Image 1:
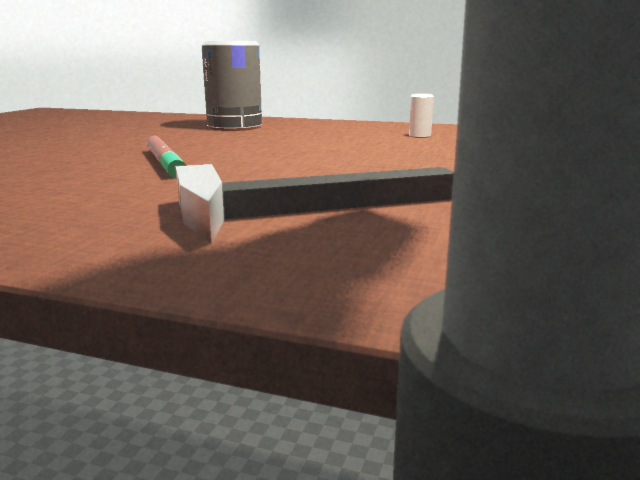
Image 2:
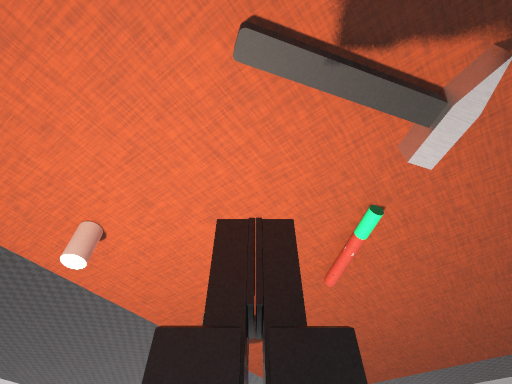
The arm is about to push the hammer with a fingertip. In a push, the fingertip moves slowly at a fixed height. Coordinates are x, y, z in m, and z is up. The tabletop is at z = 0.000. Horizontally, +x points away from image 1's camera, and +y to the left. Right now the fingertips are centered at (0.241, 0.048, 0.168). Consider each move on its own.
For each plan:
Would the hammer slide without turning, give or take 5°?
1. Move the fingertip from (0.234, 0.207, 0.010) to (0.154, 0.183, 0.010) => No
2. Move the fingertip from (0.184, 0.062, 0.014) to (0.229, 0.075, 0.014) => No
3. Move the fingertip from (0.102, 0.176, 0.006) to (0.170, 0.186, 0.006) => Yes
